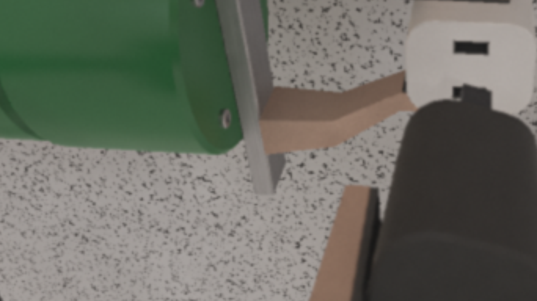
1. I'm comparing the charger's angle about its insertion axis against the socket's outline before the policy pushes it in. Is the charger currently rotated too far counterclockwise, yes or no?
No.
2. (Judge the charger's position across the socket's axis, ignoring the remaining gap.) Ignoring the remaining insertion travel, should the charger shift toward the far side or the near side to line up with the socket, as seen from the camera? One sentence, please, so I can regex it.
It should shift toward the far side.
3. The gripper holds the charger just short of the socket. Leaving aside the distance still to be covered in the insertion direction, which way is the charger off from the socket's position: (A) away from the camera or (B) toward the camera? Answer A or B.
B
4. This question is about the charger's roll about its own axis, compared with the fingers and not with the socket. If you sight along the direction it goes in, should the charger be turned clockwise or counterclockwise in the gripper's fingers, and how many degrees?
Counterclockwise, 14 degrees
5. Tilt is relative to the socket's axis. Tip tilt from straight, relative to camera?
8° away from the camera.
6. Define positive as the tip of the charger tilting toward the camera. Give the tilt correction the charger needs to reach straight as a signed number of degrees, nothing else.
8
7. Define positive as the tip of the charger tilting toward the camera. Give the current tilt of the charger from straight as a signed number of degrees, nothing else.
-8
